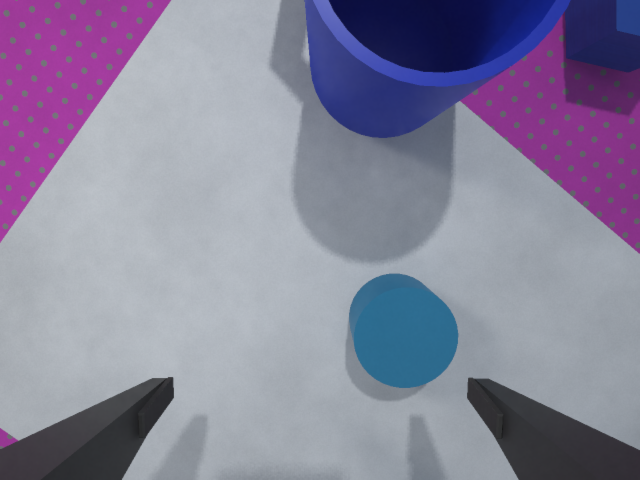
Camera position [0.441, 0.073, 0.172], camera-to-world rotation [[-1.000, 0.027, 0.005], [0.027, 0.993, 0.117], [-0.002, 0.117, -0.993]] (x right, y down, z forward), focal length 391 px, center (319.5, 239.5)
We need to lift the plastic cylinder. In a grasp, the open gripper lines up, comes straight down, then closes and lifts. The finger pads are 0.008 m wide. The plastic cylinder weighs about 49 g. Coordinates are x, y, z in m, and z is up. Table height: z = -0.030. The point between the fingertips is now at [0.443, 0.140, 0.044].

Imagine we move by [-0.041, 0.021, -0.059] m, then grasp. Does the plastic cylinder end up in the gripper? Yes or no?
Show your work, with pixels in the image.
Open fingertips: [302, 367] and [505, 367]
Their height above the table: 0.015 m
Way in: clear.
The fingers overlap it by 0.015 m from their tips.
They meet a corner or a slope.
That's too steep for friction to hold.
Answer: No
